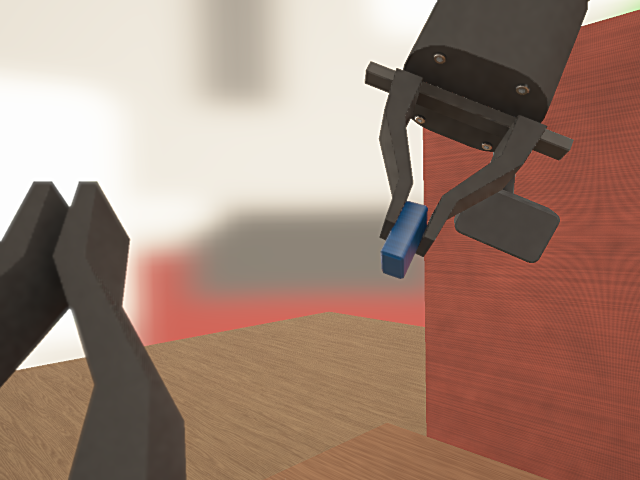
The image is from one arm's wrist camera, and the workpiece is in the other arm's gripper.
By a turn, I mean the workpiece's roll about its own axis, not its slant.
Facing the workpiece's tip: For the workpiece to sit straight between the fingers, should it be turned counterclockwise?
no
